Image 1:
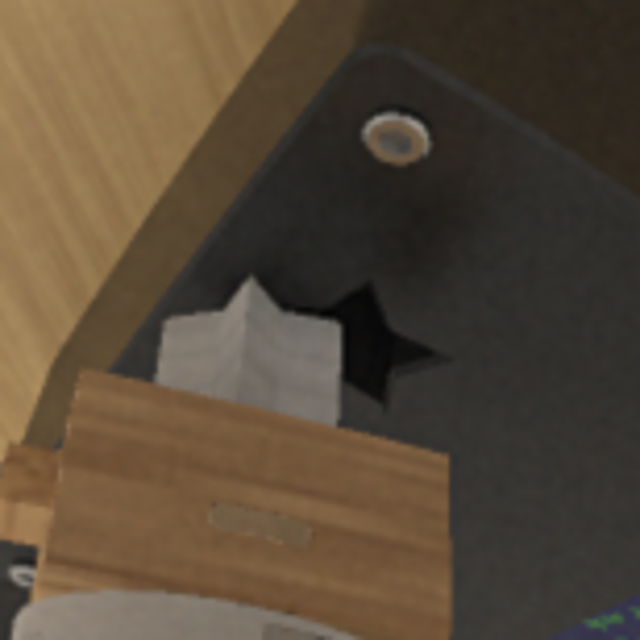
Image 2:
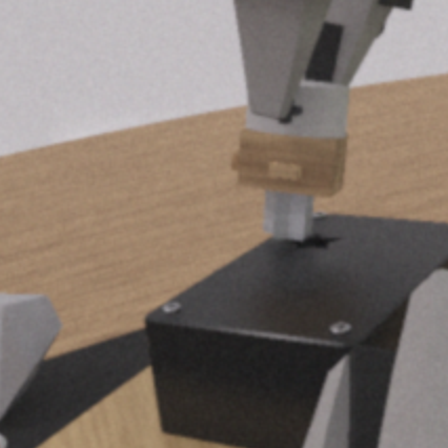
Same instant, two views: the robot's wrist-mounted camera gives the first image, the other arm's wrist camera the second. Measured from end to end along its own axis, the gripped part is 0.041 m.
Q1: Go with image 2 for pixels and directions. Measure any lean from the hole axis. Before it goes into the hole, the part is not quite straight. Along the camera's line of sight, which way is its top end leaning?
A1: Away from the camera

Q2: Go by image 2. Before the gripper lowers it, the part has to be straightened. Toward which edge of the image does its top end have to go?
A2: Left

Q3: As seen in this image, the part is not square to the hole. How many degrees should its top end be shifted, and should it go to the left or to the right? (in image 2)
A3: 8 degrees, to the left

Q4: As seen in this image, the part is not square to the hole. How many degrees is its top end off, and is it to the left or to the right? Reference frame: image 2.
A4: 8 degrees, to the right

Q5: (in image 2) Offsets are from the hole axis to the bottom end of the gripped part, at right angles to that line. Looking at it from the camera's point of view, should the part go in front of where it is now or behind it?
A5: front

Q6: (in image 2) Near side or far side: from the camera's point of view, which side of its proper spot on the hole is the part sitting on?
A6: Far side

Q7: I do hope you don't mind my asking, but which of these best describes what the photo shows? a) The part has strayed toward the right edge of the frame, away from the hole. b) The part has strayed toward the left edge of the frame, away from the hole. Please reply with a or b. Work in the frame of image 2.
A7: b

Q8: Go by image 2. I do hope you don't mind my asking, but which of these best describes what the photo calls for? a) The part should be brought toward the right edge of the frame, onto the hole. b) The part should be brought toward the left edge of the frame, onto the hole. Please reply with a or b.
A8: a
